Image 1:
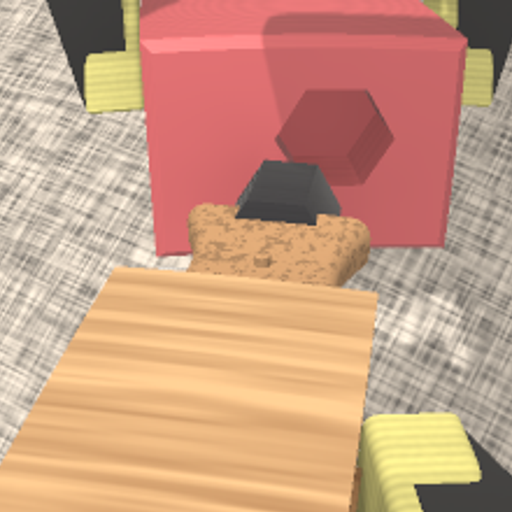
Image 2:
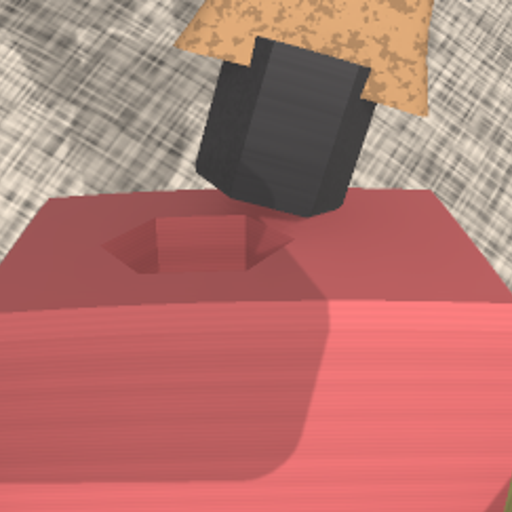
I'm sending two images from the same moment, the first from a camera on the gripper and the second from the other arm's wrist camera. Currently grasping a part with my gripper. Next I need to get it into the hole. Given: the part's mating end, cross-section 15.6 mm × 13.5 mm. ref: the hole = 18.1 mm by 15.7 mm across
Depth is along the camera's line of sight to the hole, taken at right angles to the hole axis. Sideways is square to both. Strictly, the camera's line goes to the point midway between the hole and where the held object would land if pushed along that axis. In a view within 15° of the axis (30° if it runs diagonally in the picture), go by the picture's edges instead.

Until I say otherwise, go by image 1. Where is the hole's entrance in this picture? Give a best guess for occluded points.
[335, 138]
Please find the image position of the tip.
[290, 200]
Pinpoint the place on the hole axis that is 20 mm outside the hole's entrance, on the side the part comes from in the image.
[363, 193]
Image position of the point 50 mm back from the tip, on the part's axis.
[223, 400]
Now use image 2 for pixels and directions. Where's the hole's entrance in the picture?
[196, 241]
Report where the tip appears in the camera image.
[267, 190]
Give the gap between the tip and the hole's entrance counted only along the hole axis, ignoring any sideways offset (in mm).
2 mm
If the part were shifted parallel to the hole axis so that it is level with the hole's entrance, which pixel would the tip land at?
[267, 210]
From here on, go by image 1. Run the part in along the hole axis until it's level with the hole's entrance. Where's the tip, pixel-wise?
[288, 194]
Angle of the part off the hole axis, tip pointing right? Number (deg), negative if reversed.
14.7
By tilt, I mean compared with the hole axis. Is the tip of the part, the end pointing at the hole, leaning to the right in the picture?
Yes
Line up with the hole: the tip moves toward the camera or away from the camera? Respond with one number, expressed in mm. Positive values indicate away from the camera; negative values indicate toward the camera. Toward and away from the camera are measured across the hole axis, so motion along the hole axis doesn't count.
-6
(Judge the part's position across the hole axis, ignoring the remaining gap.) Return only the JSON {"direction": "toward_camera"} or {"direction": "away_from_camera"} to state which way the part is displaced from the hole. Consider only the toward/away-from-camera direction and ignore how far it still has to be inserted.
{"direction": "away_from_camera"}
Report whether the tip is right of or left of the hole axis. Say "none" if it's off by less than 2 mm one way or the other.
Left
